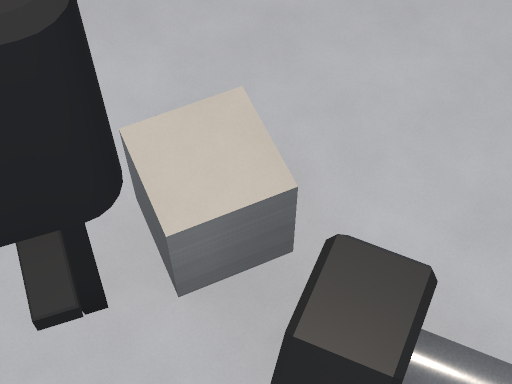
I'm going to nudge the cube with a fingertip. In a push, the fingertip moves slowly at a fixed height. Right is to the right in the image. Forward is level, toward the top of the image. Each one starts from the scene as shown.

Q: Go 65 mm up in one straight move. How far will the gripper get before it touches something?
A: All the way

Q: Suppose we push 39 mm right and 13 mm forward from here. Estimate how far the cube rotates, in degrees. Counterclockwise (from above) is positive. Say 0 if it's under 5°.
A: 18

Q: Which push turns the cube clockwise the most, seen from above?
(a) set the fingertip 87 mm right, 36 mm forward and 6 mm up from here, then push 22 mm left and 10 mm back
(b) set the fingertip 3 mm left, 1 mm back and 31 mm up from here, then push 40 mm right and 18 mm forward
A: (a)

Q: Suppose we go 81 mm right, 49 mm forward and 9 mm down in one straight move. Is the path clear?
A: No.

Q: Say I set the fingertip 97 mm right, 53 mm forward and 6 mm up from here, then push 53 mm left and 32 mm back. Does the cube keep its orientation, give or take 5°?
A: No.

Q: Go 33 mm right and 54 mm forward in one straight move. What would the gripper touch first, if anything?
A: The cube

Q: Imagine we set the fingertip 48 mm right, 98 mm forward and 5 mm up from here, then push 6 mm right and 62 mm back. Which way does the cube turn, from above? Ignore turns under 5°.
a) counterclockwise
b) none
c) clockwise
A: c

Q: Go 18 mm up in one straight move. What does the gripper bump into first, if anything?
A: Nothing

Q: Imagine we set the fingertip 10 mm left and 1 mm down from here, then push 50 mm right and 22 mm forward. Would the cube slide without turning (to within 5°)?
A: No

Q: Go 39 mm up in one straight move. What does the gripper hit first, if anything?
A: Nothing
